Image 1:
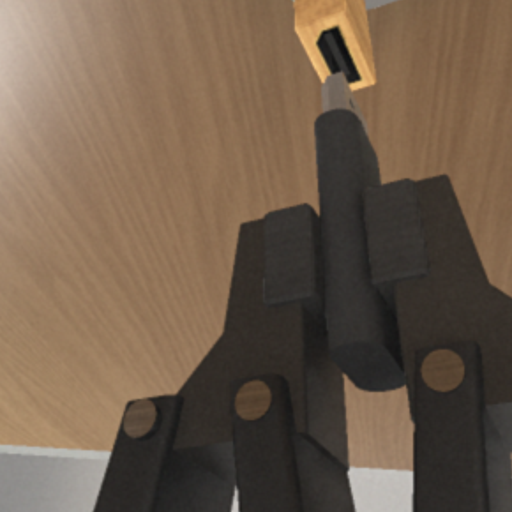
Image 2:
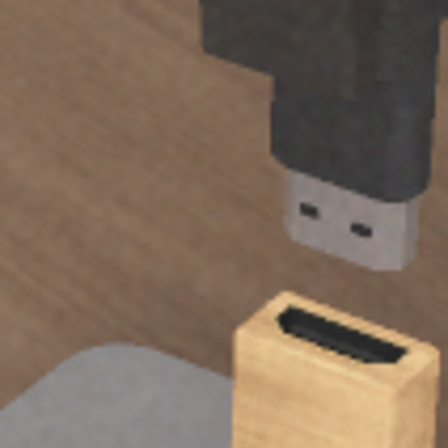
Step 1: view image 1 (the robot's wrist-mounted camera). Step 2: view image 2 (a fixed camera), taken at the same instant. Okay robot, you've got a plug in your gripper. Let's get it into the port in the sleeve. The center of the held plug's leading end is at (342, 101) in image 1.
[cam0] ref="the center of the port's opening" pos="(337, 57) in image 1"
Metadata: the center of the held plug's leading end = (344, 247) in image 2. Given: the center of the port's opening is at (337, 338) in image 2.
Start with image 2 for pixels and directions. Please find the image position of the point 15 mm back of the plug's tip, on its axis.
(352, 117)
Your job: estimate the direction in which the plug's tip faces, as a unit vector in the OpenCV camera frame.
[-0.07, 0.80, 0.60]
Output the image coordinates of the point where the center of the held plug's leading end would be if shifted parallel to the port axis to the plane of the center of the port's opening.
(340, 338)
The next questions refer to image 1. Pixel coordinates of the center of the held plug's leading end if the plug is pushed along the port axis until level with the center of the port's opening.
(338, 58)
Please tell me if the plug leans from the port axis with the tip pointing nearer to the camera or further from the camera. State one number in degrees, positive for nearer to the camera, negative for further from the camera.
0.0
